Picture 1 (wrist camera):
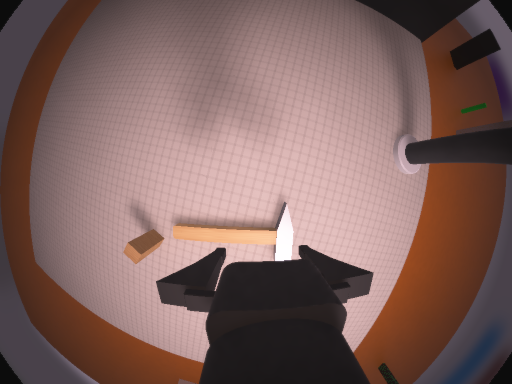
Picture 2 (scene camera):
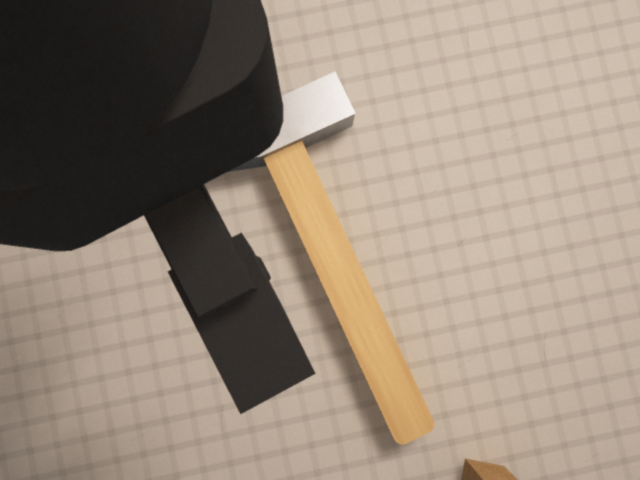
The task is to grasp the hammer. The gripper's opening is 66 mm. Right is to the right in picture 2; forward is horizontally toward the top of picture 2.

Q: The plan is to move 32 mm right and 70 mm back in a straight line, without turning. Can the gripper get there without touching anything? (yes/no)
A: yes
